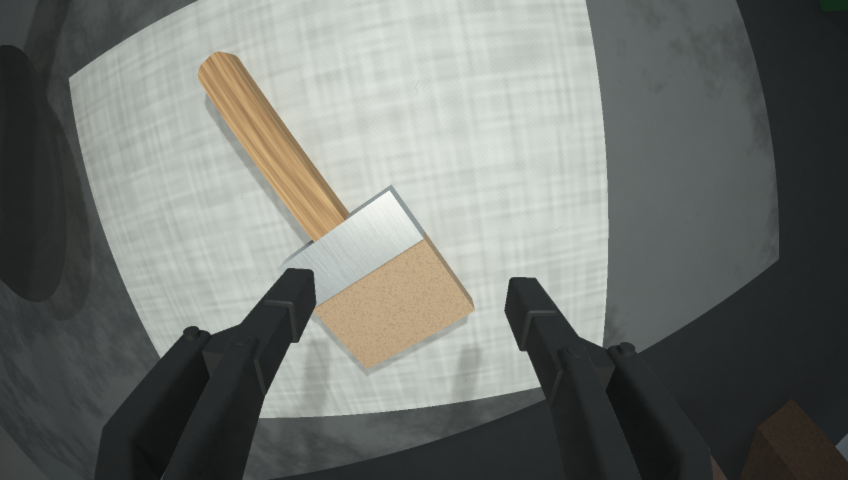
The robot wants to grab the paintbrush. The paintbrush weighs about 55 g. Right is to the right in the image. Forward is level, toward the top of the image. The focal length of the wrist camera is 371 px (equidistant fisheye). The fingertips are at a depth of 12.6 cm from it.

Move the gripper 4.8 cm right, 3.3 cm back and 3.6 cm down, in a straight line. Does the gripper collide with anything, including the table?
No
